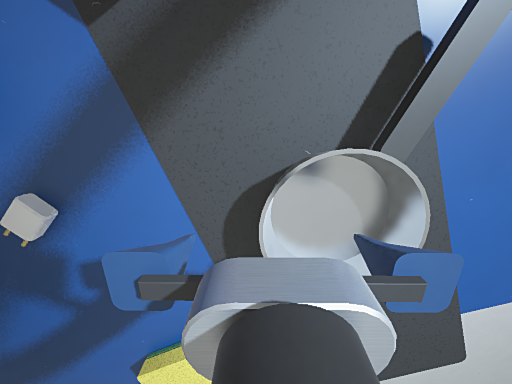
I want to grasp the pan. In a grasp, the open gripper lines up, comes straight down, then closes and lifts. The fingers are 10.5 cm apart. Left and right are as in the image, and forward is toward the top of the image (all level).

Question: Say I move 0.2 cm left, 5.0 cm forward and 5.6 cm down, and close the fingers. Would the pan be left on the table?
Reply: Yes.

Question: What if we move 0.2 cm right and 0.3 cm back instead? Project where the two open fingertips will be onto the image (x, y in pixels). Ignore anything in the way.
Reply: (198, 239) and (355, 240)

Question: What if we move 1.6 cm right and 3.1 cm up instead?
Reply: (209, 264) and (405, 265)
